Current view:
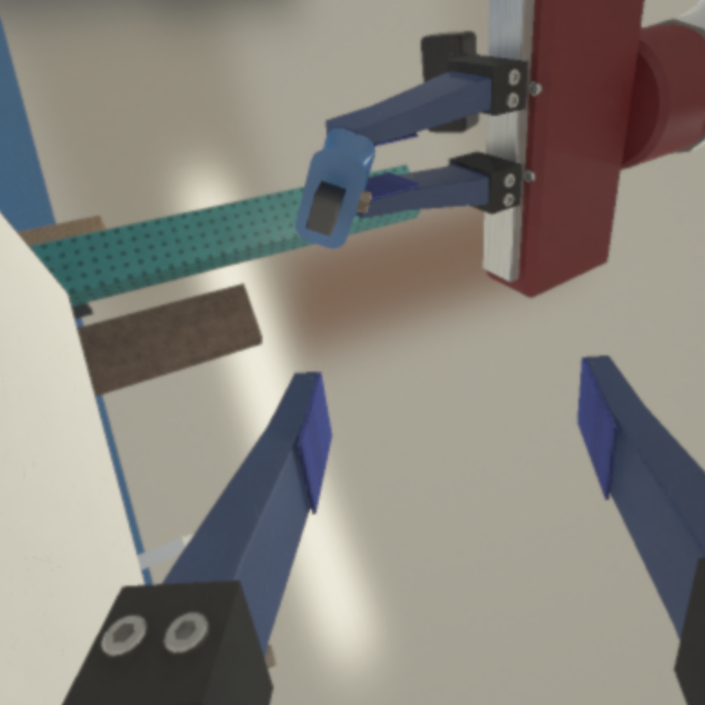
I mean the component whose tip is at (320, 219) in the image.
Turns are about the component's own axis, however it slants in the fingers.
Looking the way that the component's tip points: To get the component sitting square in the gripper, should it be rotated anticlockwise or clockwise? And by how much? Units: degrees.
21° clockwise
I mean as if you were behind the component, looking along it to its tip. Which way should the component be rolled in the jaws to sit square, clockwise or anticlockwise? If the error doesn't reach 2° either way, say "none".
clockwise
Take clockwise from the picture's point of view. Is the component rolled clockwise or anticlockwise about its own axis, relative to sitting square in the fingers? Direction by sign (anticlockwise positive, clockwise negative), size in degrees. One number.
-21
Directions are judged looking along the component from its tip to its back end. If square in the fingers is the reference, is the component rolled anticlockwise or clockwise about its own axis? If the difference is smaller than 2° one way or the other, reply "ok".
clockwise
